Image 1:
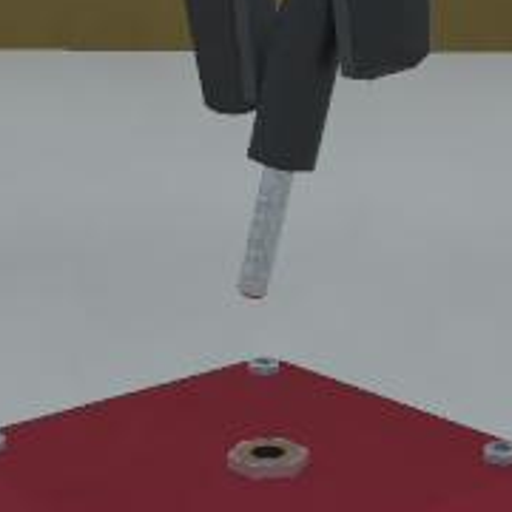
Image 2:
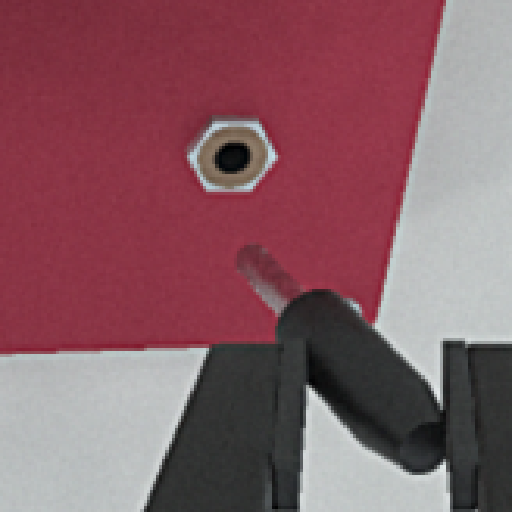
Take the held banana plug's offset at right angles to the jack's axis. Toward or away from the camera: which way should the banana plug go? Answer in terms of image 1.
Toward the camera

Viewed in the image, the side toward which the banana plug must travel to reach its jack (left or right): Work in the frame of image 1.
Right

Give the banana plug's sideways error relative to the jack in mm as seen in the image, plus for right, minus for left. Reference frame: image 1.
-2.0 mm

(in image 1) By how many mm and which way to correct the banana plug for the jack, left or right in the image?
2.0 mm right

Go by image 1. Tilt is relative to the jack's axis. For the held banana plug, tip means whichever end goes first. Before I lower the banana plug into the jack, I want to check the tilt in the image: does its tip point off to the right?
No
